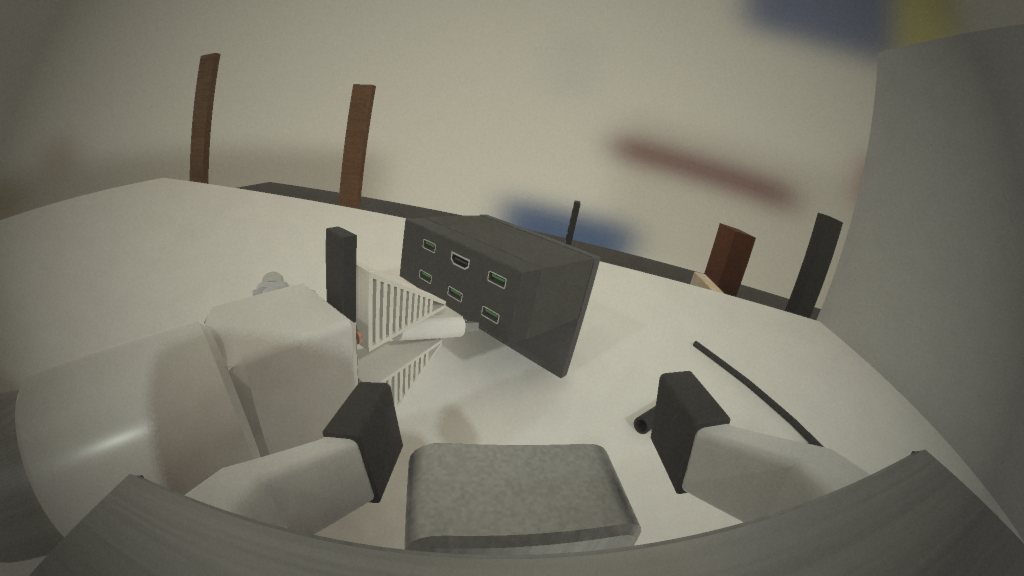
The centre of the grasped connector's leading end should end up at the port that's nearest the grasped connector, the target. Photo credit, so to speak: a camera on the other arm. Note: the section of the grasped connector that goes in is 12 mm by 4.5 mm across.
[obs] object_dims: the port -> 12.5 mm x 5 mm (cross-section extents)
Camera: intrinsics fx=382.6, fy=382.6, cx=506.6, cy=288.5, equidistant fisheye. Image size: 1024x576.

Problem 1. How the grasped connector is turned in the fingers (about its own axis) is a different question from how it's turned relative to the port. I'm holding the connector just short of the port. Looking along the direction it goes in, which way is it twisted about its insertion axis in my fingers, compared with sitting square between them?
Counterclockwise

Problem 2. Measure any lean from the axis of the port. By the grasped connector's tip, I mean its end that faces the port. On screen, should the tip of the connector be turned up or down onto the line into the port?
up

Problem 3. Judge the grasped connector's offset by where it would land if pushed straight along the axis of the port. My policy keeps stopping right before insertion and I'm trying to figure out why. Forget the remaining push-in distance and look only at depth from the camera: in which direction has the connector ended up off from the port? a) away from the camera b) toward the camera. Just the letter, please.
b

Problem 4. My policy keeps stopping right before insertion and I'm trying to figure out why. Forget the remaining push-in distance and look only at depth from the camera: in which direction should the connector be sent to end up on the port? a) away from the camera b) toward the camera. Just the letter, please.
a

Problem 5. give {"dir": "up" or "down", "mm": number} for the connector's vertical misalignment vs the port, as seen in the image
{"dir": "down", "mm": 2}

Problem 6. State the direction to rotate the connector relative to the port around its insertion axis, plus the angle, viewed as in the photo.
clockwise, 19°

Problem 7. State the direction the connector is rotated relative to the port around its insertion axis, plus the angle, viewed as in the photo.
counterclockwise, 19°

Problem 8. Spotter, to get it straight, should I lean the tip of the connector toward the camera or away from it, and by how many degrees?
Toward the camera, 11°

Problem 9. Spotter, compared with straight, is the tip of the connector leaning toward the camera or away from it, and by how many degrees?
Away from the camera, 11°
